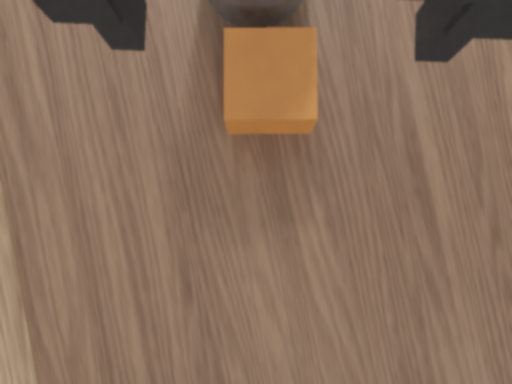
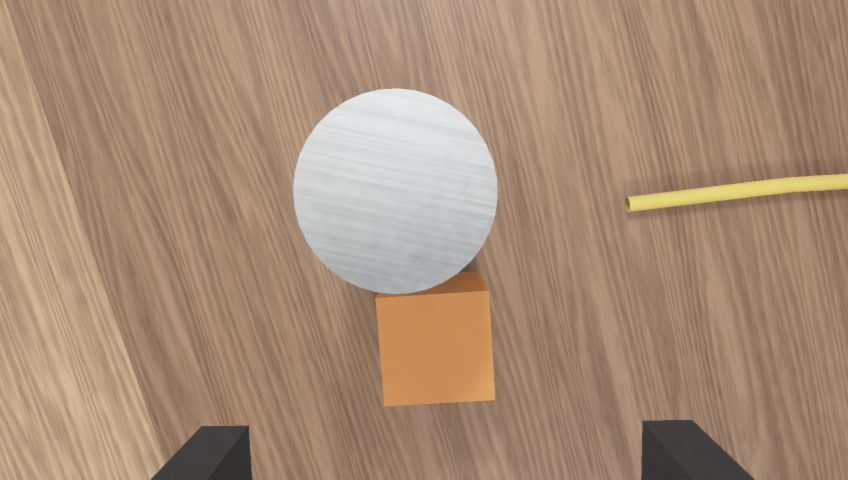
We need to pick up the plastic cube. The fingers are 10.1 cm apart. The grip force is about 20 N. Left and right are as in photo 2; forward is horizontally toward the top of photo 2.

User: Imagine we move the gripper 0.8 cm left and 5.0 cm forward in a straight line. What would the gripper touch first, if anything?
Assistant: Nothing
